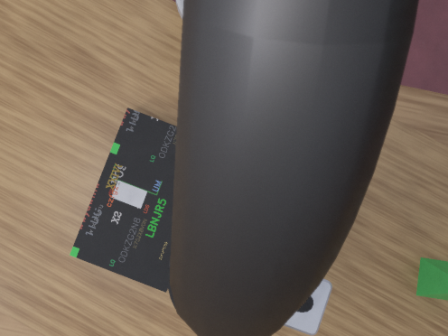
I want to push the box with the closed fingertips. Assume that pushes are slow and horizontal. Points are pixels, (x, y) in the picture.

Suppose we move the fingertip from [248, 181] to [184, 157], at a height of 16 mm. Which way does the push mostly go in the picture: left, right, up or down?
left

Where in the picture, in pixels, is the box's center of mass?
[147, 198]

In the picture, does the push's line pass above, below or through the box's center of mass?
Above it

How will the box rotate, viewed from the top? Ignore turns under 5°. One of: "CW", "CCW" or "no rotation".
CCW
